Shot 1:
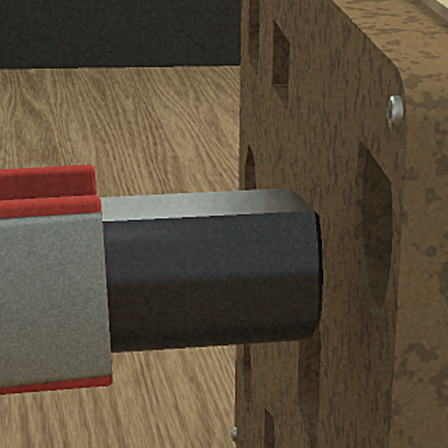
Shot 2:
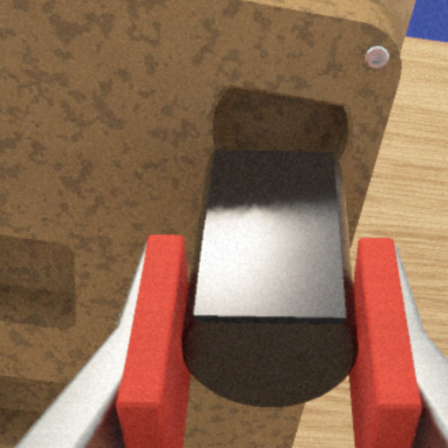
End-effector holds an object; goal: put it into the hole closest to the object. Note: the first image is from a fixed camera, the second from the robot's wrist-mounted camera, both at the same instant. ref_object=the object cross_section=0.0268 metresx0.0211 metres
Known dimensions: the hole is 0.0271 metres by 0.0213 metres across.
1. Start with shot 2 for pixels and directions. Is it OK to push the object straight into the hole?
Not yet. Tilt the object's back end 2 degrees toward the camera, pivoting on its tip. Roll it 9 degrees clockwise, as seen from its back end. Move the object 0.8 mm right and 5.0 mm toward the camera. Then push it straight in.

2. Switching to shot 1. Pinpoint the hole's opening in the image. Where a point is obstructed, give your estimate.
(372, 216)

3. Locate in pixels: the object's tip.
(308, 249)

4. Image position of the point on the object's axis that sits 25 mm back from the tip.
(138, 259)

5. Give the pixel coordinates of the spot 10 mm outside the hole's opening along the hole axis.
(305, 217)

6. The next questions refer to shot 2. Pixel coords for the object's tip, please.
(273, 182)

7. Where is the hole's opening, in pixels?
(280, 135)

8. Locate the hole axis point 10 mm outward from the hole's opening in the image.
(278, 162)

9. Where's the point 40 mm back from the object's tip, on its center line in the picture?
(270, 333)

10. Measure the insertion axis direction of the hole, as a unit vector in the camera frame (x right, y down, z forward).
[0.02, -0.68, 0.74]

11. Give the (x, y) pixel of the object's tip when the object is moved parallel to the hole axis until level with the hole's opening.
(275, 156)

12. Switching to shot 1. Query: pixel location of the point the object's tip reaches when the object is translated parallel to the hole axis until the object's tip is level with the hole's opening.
(370, 248)
